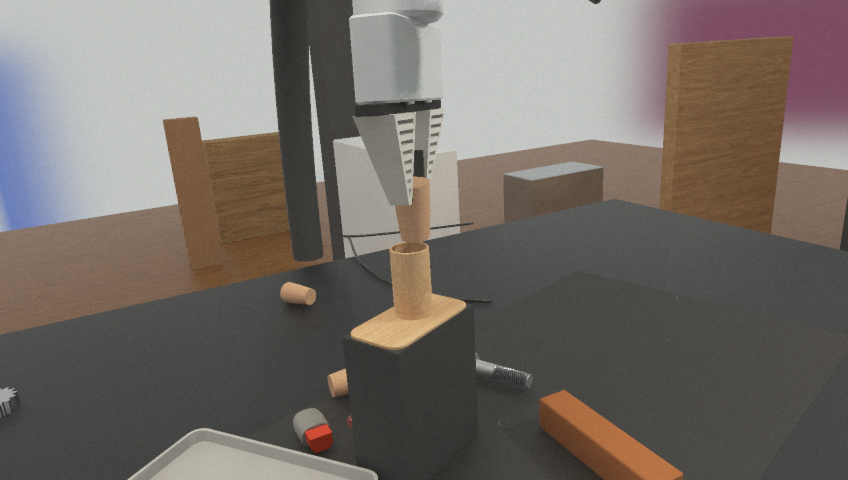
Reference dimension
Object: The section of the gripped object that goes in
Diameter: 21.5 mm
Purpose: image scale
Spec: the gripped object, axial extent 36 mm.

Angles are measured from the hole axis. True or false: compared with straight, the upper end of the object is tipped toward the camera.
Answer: True
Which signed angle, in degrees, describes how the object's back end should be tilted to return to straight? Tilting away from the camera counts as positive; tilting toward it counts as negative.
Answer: +6°
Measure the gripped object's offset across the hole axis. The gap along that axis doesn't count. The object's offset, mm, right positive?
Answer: 4.5 mm
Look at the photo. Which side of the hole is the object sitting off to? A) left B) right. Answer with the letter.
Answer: B
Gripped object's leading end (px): (415, 237)
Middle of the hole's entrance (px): (409, 247)
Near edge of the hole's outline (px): (409, 252)
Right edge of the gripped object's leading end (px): (429, 235)
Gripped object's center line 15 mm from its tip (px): (413, 214)
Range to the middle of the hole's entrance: 37.6 cm
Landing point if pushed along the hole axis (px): (416, 247)
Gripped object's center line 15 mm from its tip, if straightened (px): (413, 213)
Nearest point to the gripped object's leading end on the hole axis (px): (408, 236)
